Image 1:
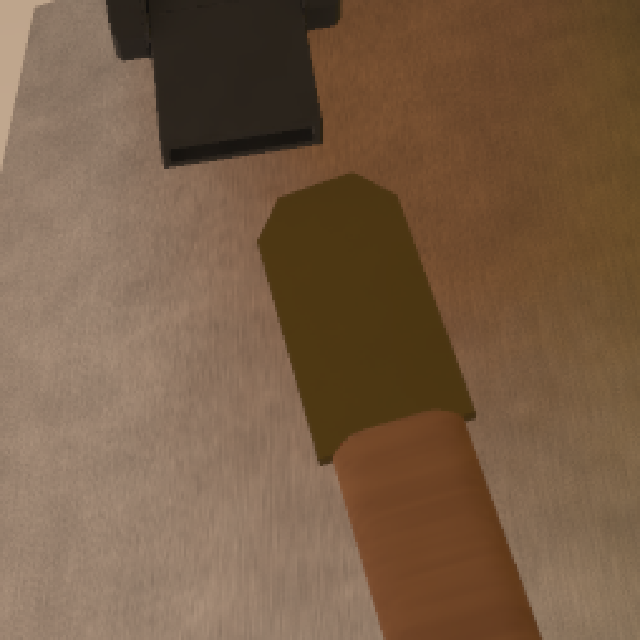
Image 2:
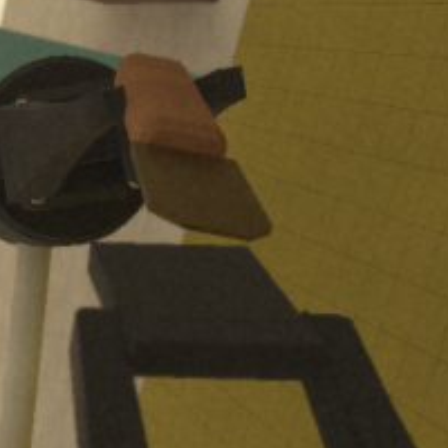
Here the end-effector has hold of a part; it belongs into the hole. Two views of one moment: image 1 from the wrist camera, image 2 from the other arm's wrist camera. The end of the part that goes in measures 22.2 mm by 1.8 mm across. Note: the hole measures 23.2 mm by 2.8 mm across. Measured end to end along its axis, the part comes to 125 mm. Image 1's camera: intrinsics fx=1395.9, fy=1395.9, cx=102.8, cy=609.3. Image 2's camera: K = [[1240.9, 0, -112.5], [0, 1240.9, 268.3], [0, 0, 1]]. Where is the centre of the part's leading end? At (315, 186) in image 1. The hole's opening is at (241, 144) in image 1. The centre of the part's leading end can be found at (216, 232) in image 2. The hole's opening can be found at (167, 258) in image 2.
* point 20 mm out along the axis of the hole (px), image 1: (253, 236)
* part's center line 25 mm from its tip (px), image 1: (353, 303)
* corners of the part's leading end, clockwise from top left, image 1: (277, 197), (352, 171), (353, 176), (279, 201)
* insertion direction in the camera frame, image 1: [-0.04, -0.87, 0.50]
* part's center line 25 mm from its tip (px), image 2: (197, 189)
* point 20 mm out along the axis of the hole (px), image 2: (143, 218)
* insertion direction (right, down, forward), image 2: [0.00, 0.36, -0.93]
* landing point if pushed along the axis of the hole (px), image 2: (232, 254)
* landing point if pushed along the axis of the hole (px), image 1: (307, 139)

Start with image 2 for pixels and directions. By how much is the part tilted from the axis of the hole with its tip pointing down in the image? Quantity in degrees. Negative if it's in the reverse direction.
0

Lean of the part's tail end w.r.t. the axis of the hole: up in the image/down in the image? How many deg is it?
0 degrees

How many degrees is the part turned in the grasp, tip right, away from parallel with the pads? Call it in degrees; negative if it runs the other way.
-11

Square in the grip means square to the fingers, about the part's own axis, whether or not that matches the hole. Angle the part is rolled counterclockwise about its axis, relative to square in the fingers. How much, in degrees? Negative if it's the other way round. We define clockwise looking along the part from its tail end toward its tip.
+19

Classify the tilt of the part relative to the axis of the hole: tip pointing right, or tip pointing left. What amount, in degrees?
6 degrees left

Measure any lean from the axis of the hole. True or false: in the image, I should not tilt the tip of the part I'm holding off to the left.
True

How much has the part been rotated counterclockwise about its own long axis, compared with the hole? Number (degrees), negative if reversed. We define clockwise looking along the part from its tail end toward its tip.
+8

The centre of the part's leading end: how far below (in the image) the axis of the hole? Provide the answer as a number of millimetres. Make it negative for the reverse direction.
-1
